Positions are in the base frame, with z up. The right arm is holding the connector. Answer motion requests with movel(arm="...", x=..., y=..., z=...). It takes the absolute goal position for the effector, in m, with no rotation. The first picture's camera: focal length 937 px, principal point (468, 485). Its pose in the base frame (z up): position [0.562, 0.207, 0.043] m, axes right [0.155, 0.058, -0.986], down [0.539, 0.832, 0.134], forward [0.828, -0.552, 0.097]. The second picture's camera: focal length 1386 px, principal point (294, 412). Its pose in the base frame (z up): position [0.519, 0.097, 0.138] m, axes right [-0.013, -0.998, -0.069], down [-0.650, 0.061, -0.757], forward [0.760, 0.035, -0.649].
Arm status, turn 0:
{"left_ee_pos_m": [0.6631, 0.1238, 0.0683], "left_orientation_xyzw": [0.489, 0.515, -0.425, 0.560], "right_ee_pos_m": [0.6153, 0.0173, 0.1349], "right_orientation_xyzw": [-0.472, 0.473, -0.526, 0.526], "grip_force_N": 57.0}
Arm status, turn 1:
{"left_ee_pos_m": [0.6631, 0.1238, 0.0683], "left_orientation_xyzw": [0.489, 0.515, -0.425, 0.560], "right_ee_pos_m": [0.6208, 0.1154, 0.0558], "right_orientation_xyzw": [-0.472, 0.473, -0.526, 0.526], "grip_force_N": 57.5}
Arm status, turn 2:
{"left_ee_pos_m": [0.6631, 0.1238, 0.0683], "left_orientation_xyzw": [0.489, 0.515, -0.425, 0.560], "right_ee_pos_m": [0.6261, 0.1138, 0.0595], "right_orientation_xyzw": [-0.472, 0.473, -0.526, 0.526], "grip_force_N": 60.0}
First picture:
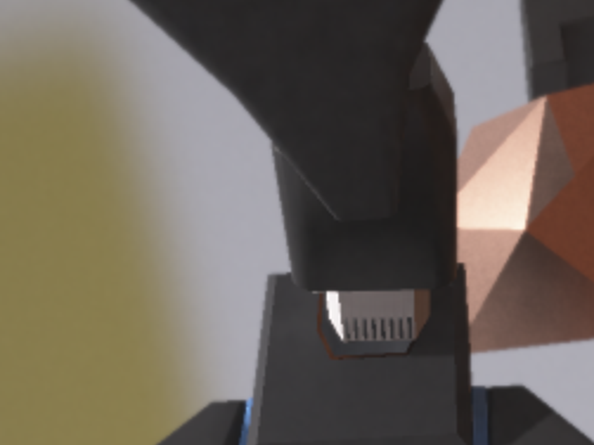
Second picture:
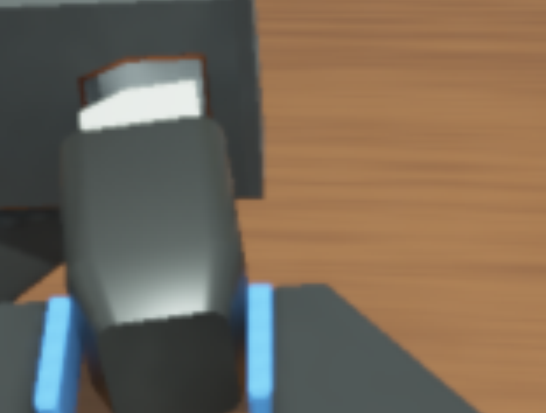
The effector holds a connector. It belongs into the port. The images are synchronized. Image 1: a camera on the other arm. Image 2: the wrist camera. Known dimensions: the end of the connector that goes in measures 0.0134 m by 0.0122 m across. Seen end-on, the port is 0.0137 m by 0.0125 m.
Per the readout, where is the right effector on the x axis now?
0.6261 m
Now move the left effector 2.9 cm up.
movel(arm="left", x=0.6631, y=0.1238, z=0.0973)
